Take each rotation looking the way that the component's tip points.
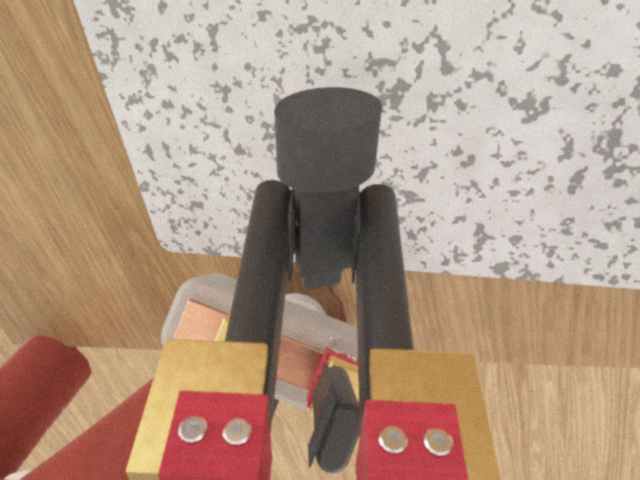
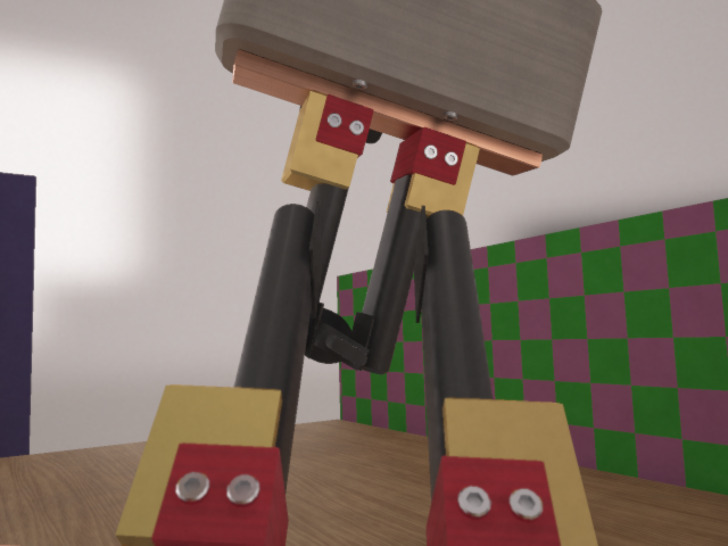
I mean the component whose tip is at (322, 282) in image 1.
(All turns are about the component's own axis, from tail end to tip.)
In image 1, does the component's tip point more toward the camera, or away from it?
Away

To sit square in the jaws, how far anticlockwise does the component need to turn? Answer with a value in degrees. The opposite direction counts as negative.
-17

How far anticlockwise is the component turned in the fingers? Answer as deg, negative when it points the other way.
17
